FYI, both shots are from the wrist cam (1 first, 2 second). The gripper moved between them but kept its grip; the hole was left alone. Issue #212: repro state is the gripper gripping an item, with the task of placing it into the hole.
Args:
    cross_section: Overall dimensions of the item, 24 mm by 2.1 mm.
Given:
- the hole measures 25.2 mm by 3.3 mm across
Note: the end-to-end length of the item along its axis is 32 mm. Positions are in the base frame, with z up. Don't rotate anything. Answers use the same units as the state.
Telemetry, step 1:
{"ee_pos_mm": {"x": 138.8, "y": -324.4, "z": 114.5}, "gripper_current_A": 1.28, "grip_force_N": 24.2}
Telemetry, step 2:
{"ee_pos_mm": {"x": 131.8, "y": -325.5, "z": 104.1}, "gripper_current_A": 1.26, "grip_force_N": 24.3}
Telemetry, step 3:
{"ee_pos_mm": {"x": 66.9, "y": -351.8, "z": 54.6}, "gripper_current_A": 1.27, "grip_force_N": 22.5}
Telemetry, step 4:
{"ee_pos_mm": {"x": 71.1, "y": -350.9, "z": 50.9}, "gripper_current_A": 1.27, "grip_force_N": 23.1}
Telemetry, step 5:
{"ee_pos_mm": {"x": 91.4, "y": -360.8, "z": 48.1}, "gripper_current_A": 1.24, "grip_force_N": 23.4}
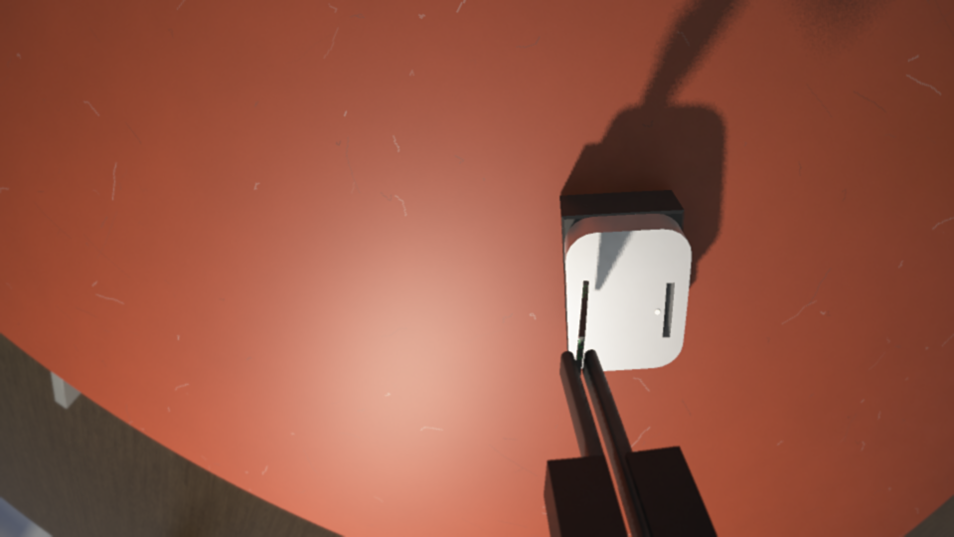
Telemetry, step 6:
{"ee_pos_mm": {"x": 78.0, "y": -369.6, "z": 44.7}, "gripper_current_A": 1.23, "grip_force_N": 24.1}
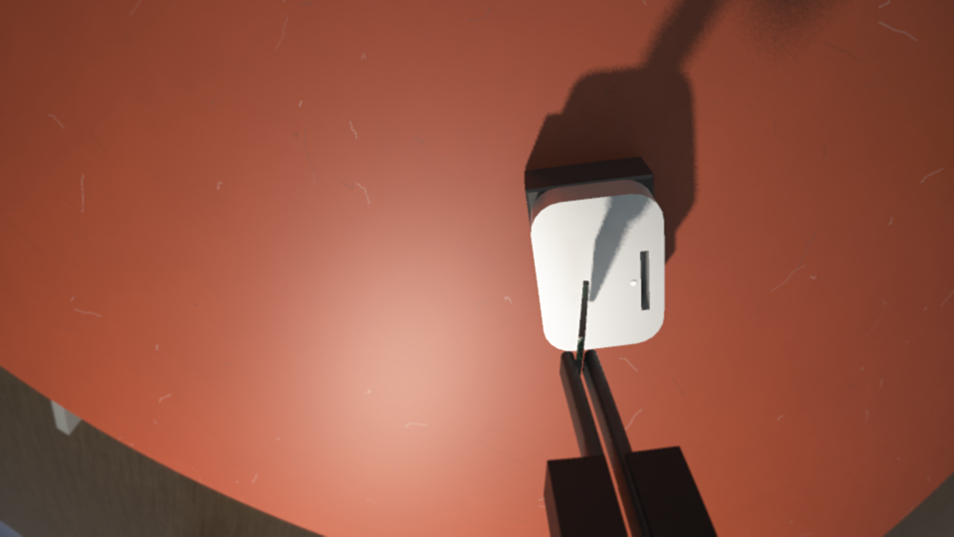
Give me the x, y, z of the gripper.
{"x": 78.0, "y": -369.6, "z": 44.7}
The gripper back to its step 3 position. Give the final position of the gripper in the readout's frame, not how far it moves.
{"x": 66.9, "y": -351.8, "z": 54.6}
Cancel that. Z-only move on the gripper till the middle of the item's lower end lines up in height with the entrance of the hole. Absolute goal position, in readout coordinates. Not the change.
{"x": 78.0, "y": -369.6, "z": 35.1}
